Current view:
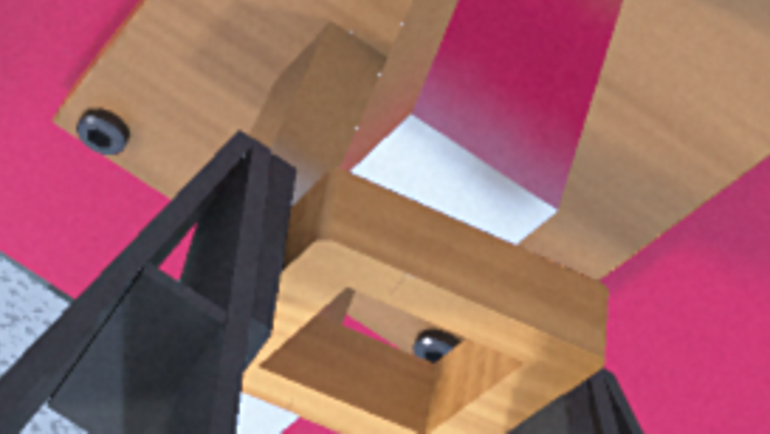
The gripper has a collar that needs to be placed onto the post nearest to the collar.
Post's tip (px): [440, 201]
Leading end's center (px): [398, 291]
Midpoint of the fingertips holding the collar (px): [399, 290]
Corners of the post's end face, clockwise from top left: [329, 192], [411, 114], [557, 210], [467, 282]
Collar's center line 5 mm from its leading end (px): [389, 353]
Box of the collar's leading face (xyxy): [197, 161, 615, 404]
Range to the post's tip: 15.5 cm
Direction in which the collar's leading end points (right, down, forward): [0.17, -0.68, 0.71]
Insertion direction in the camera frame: [0.34, -0.59, 0.74]
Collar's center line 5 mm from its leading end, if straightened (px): [377, 347]
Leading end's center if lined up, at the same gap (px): [394, 322]
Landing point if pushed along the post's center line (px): [444, 170]

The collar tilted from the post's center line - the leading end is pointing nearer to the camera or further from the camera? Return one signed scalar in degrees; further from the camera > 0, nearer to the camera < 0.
-3

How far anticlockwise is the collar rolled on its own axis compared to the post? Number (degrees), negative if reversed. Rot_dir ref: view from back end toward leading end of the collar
0

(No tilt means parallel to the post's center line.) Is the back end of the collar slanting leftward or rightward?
It slants rightward.

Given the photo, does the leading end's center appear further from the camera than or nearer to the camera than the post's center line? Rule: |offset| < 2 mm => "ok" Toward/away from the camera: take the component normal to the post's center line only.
Nearer

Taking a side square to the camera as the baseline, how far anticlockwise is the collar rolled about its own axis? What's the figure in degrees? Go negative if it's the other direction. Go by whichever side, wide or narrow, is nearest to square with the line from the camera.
-25
